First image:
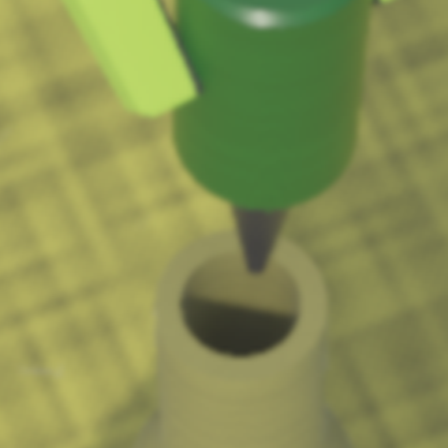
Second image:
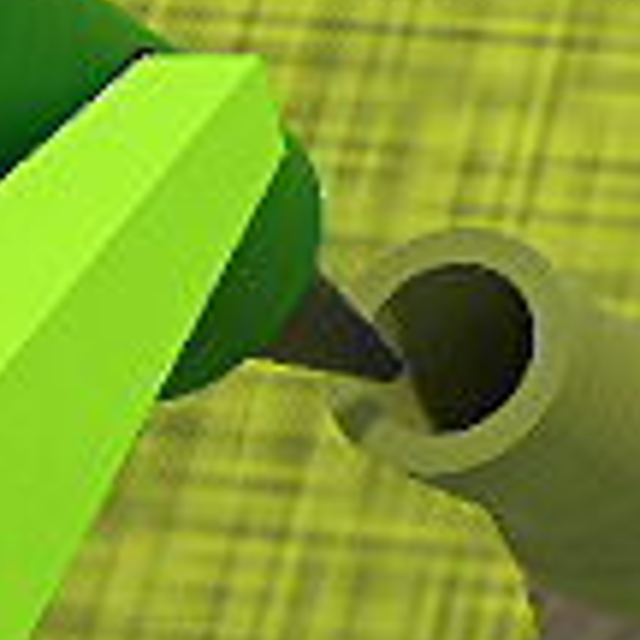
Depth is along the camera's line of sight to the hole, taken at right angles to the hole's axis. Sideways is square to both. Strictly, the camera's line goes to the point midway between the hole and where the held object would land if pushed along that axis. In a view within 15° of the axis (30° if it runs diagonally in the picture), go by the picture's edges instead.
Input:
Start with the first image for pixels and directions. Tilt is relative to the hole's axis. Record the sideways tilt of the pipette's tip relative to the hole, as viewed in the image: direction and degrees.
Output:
Left, 2.0°

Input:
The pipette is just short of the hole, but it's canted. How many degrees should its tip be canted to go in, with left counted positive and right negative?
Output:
-2.0°

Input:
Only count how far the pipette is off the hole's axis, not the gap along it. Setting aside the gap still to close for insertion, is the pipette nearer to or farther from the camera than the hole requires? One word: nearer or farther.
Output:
farther

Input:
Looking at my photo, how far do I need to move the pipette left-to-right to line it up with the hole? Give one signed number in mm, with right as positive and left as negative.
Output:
-1.9 mm
